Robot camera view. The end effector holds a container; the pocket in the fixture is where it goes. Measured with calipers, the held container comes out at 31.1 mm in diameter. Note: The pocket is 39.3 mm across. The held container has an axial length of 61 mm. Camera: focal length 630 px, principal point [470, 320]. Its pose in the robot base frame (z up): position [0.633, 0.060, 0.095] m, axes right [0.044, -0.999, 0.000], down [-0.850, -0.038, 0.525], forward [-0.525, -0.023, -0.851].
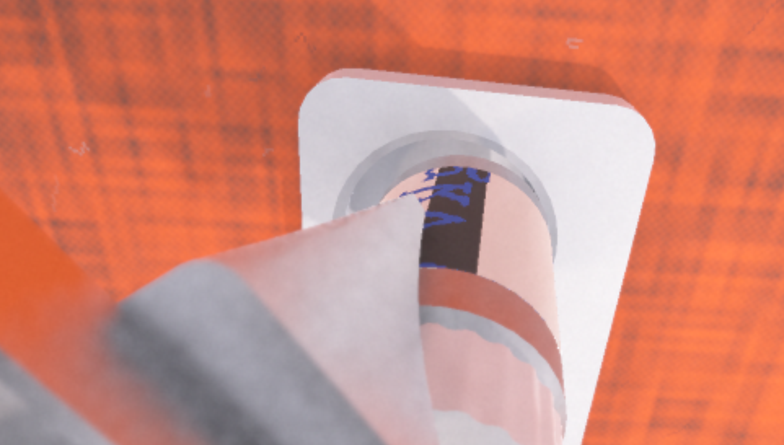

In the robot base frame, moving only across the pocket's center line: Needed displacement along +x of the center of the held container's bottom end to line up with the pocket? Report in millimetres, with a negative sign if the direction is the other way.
-5.0
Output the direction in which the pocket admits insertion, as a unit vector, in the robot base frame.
[0.00, 0.00, -1.00]
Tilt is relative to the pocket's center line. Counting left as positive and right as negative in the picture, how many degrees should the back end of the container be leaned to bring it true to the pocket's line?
-3°
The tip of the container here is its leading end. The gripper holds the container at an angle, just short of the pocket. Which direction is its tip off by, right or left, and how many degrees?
Right, 3 degrees
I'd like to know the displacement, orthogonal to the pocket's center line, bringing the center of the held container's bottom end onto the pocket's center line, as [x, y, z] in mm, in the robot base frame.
[-5.0, 3.2, 0.0]
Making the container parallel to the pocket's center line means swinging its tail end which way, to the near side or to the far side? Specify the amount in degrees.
Near side, 2 degrees
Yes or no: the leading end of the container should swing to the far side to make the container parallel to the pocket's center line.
Yes
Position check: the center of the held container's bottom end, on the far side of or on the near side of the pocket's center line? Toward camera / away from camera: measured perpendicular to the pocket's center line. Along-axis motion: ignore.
Near side
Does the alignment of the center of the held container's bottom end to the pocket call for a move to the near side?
No
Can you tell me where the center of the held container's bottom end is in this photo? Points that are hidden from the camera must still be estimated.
[461, 236]
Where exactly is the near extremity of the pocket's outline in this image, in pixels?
[449, 141]
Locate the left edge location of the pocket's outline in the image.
[342, 237]
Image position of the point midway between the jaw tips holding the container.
[432, 326]
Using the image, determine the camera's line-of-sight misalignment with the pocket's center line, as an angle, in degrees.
25 degrees
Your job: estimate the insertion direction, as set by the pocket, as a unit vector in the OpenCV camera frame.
[0.00, -0.53, 0.85]
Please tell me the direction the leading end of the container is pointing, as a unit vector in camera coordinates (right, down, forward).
[0.06, -0.55, 0.83]
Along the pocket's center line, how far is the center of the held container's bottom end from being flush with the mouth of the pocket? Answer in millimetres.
7.5 mm
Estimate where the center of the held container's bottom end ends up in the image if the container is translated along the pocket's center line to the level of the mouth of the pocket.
[462, 220]
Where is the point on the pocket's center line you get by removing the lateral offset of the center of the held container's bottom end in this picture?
[443, 261]
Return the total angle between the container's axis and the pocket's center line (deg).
4 degrees
